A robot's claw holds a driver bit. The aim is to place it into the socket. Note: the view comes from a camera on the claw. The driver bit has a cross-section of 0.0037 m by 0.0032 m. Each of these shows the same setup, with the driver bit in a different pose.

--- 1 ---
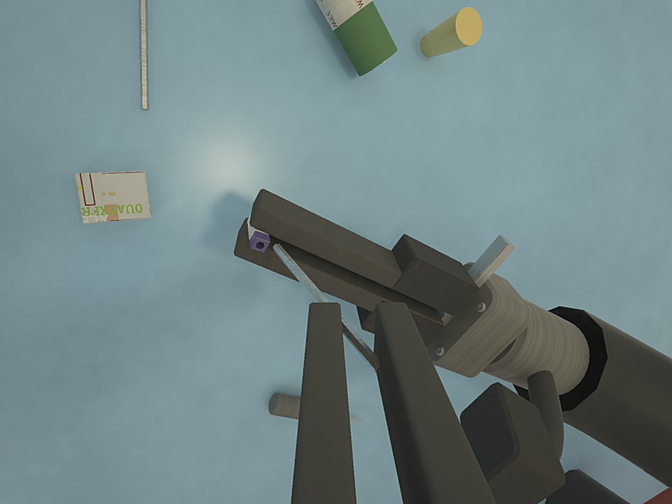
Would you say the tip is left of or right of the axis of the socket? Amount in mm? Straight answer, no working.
Right, 6.6 mm
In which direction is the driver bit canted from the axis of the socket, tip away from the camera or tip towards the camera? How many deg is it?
Towards, 3 deg
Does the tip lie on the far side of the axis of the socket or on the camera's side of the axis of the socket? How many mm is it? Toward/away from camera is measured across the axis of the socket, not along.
Far side, 1.5 mm

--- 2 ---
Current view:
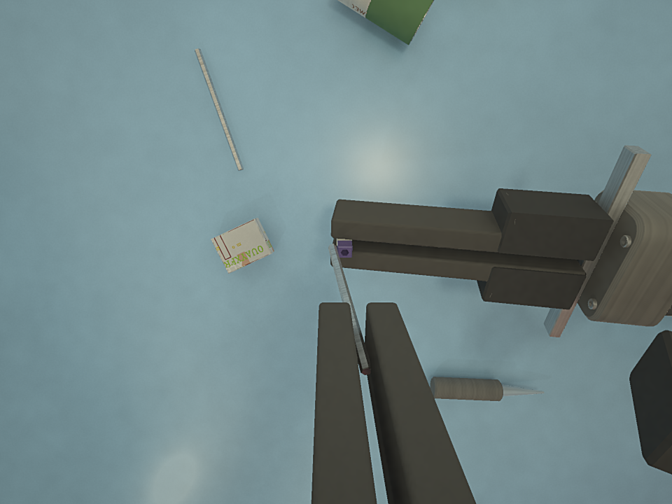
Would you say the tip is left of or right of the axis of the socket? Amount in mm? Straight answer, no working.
Left, 5.7 mm
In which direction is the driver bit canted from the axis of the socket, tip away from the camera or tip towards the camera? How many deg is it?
Away, 2 deg
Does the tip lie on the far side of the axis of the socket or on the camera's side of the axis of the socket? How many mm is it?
Camera's side, 3.7 mm

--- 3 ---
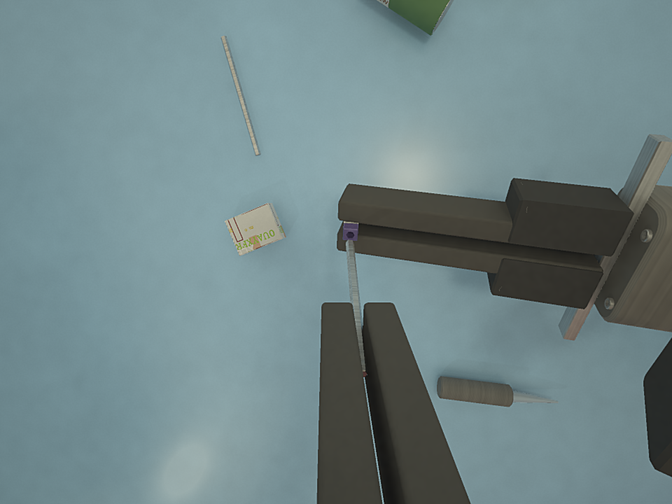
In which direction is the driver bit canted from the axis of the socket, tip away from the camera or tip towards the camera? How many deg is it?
Towards, 1 deg
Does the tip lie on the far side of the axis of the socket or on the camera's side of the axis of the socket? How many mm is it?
Far side, 2.0 mm

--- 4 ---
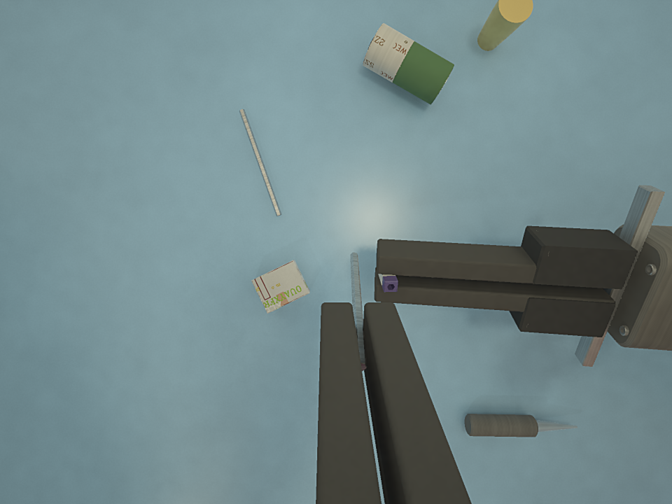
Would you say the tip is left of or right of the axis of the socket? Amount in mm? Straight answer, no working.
Left, 12.7 mm
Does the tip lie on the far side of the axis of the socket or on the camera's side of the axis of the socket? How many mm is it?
Camera's side, 23.3 mm

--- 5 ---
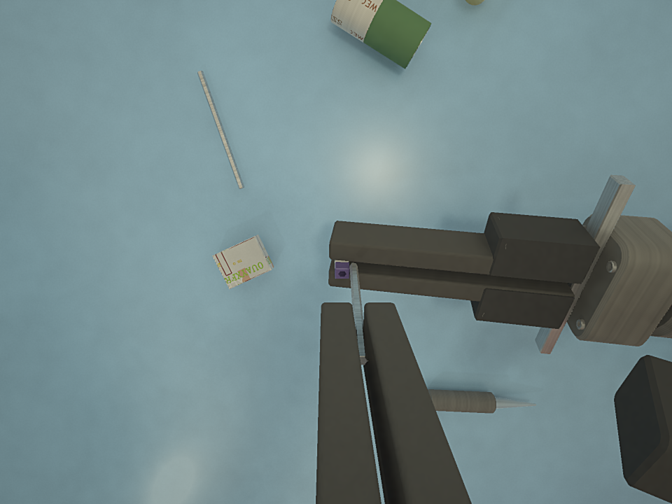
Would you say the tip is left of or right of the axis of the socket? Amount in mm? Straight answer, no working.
Right, 5.6 mm
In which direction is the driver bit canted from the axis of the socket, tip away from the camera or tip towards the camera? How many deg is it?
Away, 14 deg
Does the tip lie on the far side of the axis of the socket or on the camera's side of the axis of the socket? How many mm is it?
Camera's side, 4.6 mm

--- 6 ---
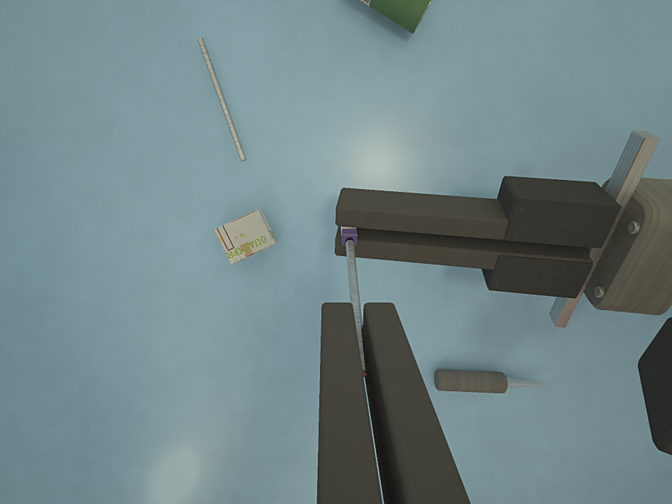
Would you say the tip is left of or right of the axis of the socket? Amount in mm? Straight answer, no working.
0.0 mm
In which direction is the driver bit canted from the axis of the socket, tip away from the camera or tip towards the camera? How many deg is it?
0 deg
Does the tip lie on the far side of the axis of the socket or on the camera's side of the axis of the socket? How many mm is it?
0.0 mm

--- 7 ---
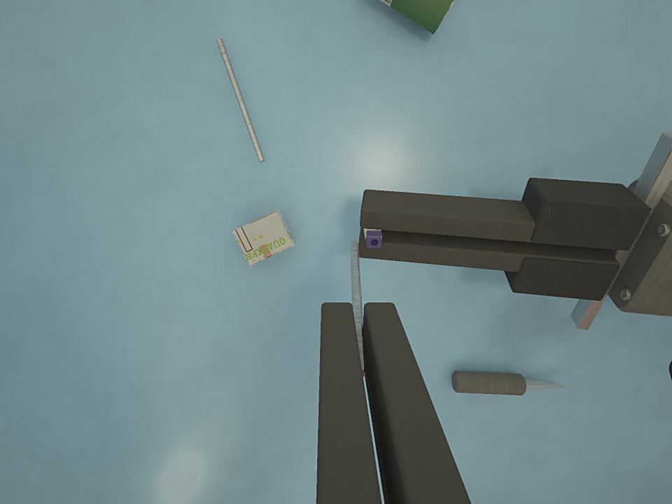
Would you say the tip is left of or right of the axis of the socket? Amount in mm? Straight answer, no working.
Left, 9.1 mm
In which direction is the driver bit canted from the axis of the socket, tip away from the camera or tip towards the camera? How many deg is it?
0 deg
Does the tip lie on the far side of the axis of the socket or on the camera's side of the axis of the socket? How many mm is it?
Camera's side, 1.7 mm

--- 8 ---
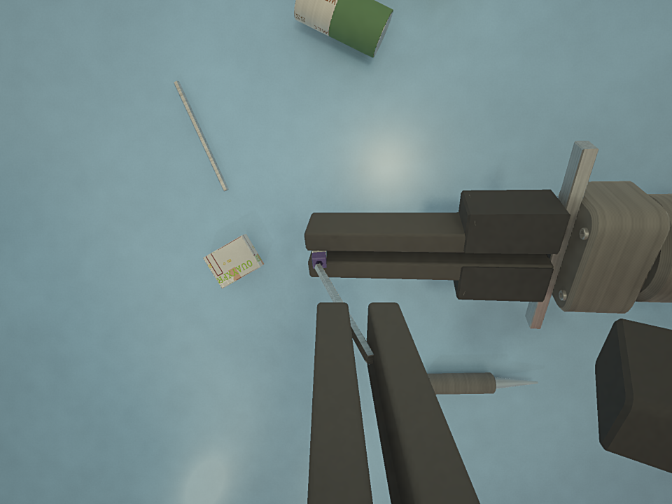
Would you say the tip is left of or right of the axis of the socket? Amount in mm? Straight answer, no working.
Left, 0.5 mm
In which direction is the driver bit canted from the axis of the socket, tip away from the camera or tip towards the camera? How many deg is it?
Away, 14 deg
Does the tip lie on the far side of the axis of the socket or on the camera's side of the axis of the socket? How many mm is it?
Camera's side, 4.2 mm
